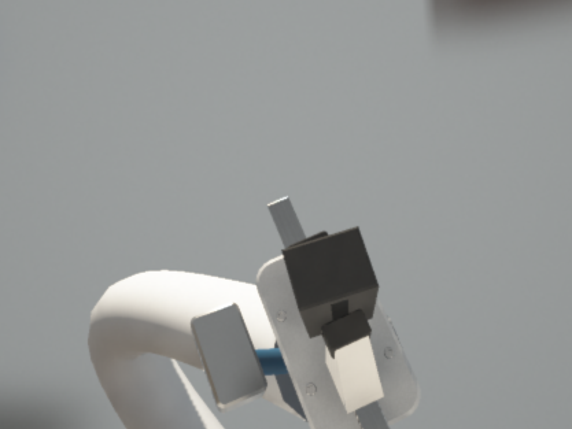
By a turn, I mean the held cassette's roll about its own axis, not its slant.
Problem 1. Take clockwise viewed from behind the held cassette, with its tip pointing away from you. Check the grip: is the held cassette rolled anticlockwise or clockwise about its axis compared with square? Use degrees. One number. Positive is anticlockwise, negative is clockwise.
6
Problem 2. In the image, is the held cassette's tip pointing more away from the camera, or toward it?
Toward
